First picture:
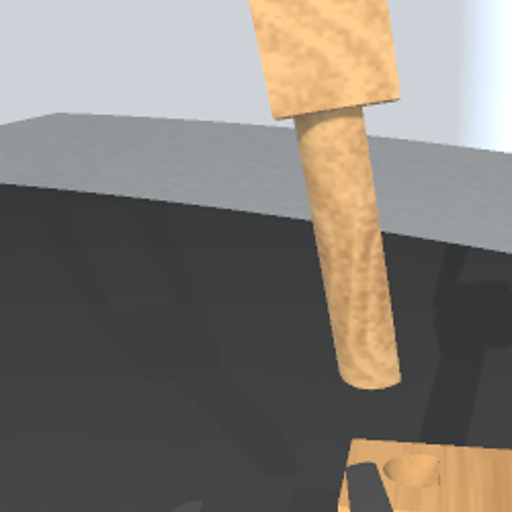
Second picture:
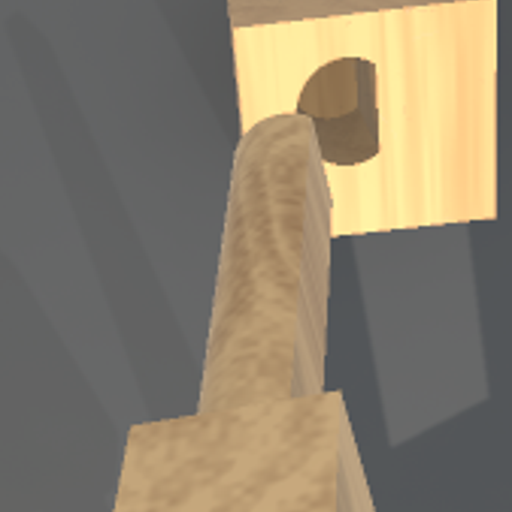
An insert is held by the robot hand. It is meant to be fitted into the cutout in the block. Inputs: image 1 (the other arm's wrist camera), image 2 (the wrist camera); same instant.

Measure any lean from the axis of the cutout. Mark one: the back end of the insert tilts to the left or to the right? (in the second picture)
left

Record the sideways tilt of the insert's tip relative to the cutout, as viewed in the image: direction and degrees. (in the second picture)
Right, 6°

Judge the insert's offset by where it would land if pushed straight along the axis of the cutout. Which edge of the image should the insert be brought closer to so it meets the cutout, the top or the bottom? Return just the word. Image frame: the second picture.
top

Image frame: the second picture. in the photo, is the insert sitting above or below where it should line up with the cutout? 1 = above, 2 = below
2

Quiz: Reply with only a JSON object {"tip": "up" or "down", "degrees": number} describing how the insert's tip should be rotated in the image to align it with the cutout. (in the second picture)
{"tip": "down", "degrees": 16}

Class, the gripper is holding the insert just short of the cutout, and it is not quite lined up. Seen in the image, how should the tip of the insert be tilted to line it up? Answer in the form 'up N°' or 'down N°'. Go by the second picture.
down 16°

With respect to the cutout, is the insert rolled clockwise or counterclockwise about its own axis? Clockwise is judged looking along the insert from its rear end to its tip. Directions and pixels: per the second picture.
Counterclockwise
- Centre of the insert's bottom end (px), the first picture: [376, 368]
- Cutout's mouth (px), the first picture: [418, 470]
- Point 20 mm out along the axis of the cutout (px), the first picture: [423, 400]
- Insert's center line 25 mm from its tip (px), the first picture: [363, 285]
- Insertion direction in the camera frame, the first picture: [0.01, 0.88, 0.48]
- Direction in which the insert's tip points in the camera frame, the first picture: [0.18, 0.72, 0.67]
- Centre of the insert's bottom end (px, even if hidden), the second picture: [290, 163]
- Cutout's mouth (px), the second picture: [348, 112]
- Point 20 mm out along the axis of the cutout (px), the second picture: [359, 139]
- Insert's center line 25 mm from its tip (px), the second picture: [282, 252]
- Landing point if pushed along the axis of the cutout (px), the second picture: [280, 123]
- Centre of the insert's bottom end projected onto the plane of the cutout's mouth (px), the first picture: [372, 467]
